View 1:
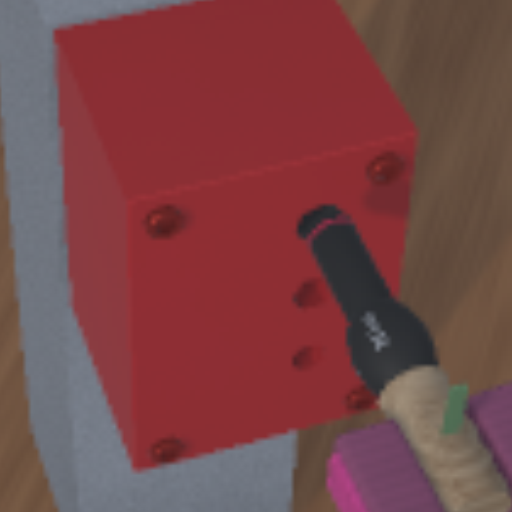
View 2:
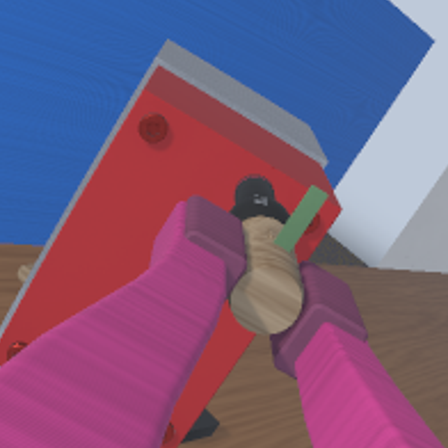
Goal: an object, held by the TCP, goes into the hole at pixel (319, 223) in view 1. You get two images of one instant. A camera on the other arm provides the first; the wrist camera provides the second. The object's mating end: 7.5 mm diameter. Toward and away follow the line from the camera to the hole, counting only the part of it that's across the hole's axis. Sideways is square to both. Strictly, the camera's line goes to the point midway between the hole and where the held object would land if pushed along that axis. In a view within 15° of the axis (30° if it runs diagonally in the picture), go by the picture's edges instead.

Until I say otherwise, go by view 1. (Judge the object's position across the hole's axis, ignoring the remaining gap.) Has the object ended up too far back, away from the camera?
No
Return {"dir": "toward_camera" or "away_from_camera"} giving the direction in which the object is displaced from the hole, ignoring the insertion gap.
{"dir": "toward_camera"}
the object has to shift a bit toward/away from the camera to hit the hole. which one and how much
away, 11.0 mm
